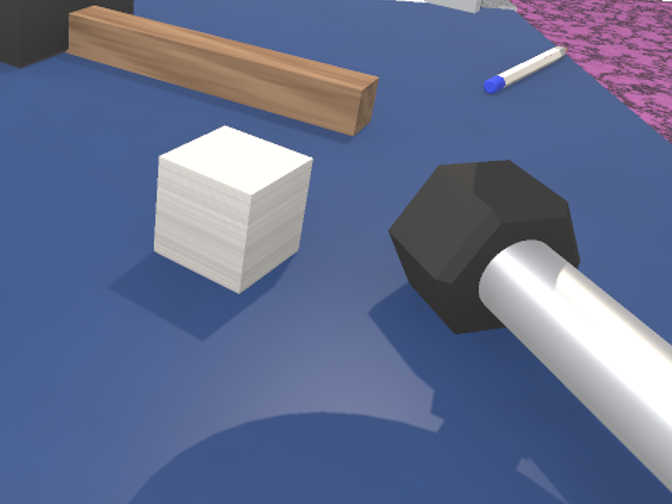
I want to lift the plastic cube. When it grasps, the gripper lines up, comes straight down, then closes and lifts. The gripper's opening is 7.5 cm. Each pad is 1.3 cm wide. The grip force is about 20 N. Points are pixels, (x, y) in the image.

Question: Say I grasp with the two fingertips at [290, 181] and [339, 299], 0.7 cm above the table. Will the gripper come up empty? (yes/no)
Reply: yes
